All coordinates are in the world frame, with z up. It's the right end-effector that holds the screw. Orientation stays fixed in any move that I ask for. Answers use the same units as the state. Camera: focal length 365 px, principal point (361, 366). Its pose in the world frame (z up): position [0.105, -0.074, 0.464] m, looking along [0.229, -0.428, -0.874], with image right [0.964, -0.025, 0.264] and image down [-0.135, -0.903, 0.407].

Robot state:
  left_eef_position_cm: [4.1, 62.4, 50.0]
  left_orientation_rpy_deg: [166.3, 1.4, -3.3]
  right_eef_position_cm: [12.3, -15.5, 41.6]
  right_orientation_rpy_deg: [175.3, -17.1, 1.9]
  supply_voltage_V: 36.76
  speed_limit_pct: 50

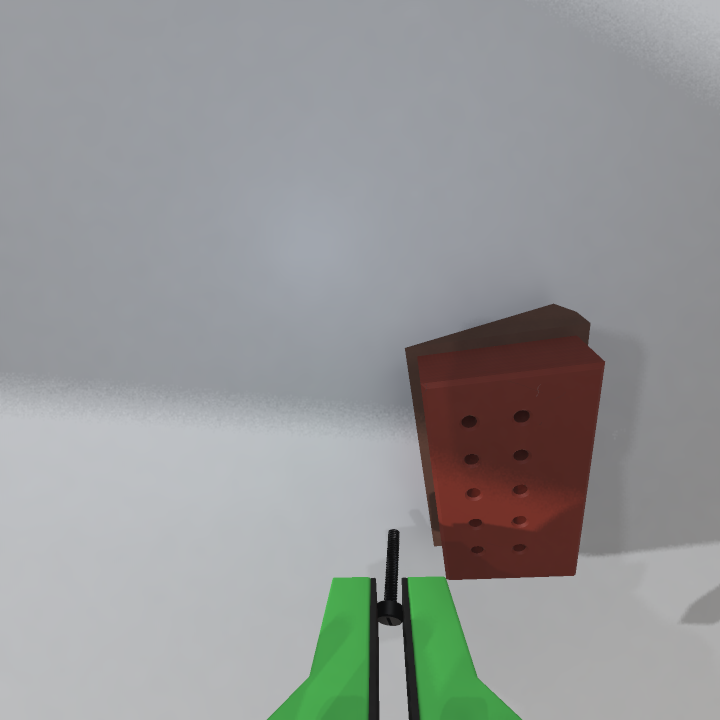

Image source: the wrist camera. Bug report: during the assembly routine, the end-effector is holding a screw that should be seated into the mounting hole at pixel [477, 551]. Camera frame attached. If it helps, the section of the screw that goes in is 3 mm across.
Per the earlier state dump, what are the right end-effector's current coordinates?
[12.3, -15.5, 41.6]
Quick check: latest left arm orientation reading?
[166.3, 1.4, -3.3]
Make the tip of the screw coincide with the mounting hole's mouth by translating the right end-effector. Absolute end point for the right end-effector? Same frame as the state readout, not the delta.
[14.6, -16.6, 42.0]
